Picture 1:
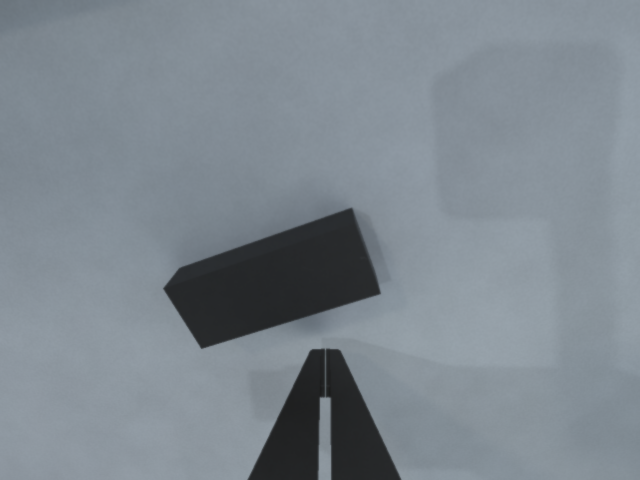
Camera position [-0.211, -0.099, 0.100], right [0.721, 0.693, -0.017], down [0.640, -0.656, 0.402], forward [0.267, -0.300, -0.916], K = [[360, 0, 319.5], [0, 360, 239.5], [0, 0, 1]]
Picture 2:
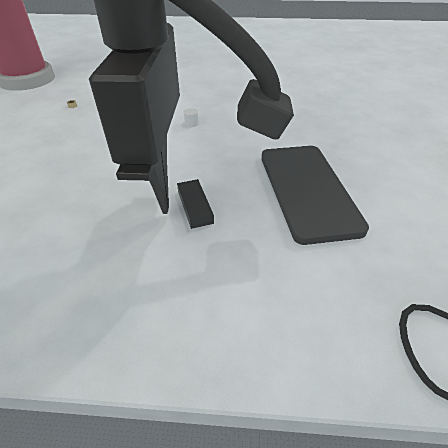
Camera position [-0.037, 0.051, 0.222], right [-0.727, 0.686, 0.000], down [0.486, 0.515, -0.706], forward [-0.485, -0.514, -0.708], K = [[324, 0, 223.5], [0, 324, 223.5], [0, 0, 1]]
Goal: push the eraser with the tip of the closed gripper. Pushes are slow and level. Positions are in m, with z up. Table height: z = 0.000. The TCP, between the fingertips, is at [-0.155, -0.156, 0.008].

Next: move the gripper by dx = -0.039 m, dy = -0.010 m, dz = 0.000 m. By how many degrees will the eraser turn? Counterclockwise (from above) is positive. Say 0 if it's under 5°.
-25

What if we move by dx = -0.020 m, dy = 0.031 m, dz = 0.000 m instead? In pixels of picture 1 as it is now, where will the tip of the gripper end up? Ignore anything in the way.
[349, 253]

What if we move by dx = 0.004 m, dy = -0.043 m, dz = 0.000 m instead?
[249, 425]

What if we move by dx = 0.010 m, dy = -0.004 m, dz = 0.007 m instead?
[339, 394]

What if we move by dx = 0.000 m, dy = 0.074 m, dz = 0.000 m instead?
[522, 195]

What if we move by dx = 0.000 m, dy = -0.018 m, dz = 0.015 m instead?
[283, 422]
